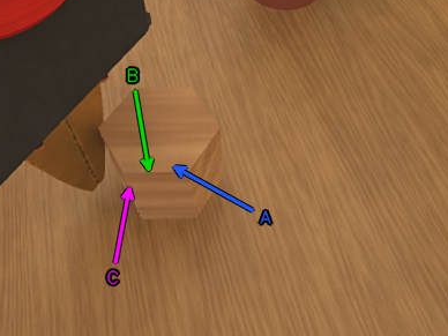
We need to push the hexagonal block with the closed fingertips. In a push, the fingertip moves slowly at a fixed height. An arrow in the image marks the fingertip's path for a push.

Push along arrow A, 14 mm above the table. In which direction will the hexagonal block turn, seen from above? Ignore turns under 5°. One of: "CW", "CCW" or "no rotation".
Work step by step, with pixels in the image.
The push goes from (252, 210) to (175, 167).
In the image, it goes mostly left.
The center of mass is at (165, 155). Projected to the push's height, it's at (167, 163).
The push's line passes through the center of mass.
Pushing left, through the center of mass, slides it with almost no turn.
Answer: no rotation
